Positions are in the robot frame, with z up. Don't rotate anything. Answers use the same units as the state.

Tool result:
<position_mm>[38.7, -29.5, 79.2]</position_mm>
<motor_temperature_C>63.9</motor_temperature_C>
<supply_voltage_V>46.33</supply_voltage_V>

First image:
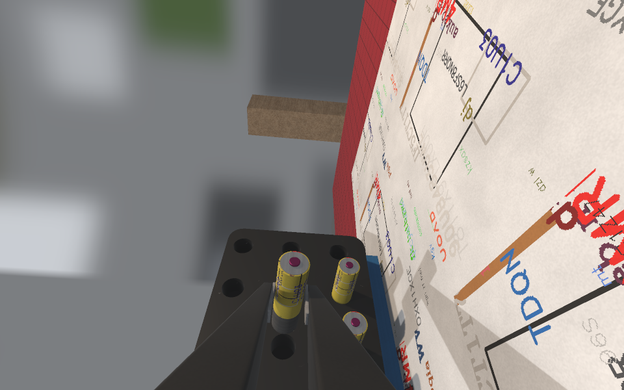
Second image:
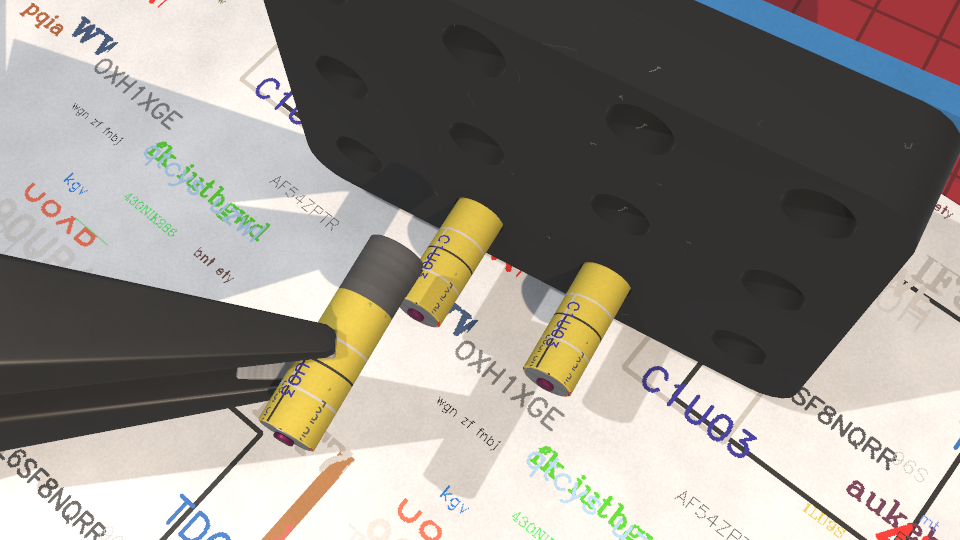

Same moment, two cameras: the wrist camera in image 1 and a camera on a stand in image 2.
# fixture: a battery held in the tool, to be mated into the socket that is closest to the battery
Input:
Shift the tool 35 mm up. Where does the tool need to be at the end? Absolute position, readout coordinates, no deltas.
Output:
[38.7, -29.5, 114.2]
